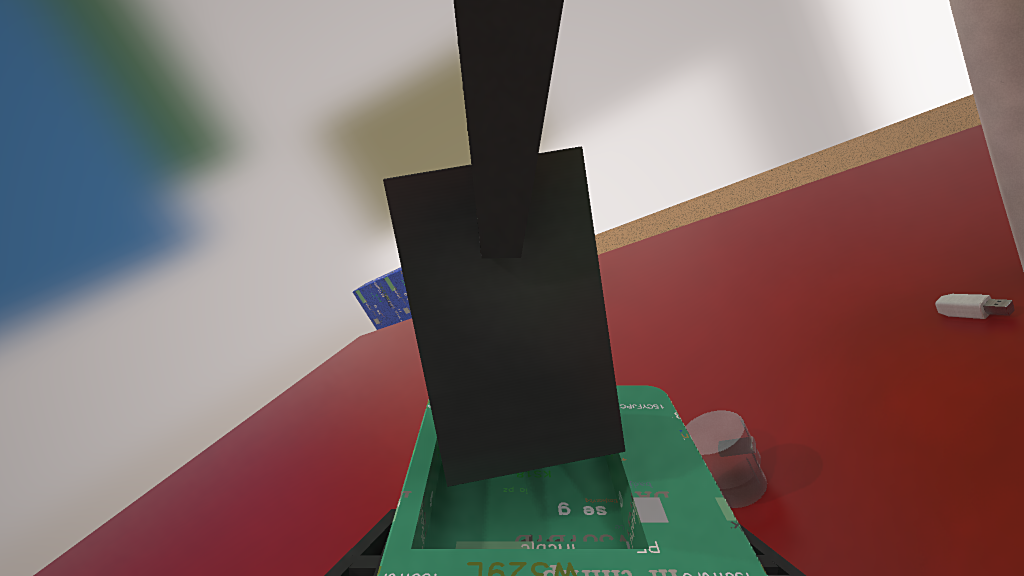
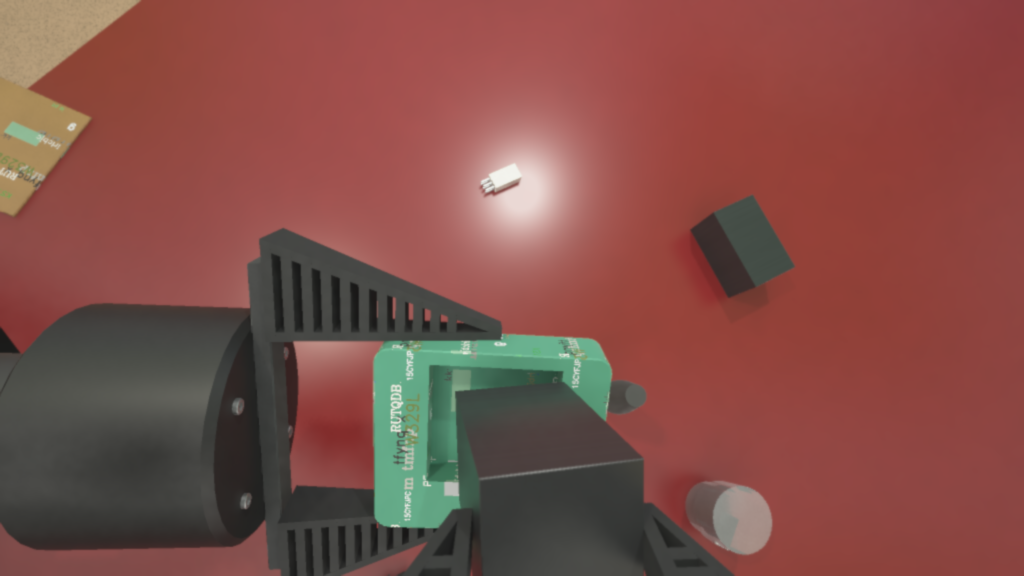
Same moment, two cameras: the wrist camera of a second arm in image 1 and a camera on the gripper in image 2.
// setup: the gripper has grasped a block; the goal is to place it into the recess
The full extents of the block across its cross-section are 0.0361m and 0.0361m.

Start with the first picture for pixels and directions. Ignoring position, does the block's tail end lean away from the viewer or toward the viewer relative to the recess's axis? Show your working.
If it were straight, the block would be seen about 55° from end-on
It's seen about 64° from end-on
Its tail end leans 64 - 55 = 9° away from the viewer, so its tip points toward the viewer
Answer: Away
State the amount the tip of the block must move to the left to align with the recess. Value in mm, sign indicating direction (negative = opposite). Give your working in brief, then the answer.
Tip at [529, 429], recess at [527, 469]
Gap along the axis ≈ 6.1 mm
Pushed straight in, it lands at [528, 451]
Its miss has a component of 0.5 px to the right
Scale that way ≈ 4.32 px/mm
Offset = 0.5 / 4.32 = 0.1 mm
Answer: 0.1
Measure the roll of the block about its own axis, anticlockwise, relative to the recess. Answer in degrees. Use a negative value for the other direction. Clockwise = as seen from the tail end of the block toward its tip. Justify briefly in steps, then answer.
Across its tip, its midline runs from [452, 444] to [604, 415]
Matched to the recess, that would run from [453, 442] to [605, 417]
So it's rolled about 4° anticlockwise
Answer: 4
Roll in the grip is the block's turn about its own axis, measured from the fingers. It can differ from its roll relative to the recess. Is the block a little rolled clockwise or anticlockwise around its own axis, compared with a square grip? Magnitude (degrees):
Anticlockwise, 1°
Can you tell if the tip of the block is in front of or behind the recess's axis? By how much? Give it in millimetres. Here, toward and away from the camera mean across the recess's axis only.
Behind, 6.3 mm
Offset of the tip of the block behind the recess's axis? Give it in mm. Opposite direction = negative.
6.3
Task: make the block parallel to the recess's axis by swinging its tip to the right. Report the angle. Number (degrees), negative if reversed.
-11
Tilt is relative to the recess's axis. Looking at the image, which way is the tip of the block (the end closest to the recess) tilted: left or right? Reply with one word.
right
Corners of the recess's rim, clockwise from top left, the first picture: [442, 414], [607, 415], [649, 548], [410, 549]
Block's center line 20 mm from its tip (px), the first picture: [514, 348]
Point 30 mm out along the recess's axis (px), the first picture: [530, 349]
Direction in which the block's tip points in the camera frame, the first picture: [0.16, 0.97, 0.17]
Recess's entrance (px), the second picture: [493, 427]
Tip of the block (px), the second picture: [512, 439]
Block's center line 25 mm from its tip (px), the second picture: [528, 474]
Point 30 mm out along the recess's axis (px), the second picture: [491, 484]
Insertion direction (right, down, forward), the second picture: [-0.05, -0.27, 0.96]
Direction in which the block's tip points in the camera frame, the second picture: [-0.21, -0.09, 0.97]
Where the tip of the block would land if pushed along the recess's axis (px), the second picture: [511, 429]
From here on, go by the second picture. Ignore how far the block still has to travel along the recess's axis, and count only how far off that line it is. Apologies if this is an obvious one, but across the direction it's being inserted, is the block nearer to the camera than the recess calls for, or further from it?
further
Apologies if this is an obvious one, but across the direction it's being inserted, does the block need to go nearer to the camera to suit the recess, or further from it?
nearer
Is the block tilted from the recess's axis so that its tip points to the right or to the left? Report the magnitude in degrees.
Left, 10°
